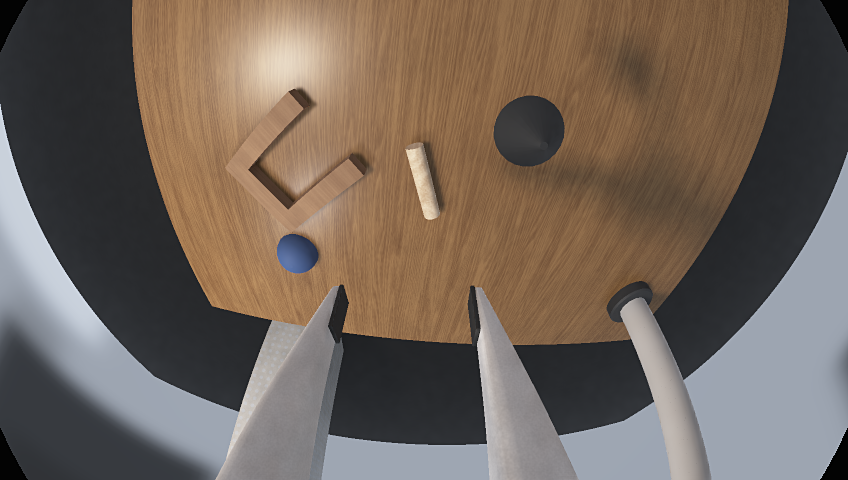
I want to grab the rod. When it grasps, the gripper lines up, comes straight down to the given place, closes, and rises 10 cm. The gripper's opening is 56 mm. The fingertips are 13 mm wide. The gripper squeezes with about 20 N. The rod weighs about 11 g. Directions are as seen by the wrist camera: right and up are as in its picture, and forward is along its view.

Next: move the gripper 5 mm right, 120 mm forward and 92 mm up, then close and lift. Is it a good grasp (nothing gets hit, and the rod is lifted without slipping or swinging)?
No

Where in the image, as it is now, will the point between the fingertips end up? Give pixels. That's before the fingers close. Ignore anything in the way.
(421, 163)
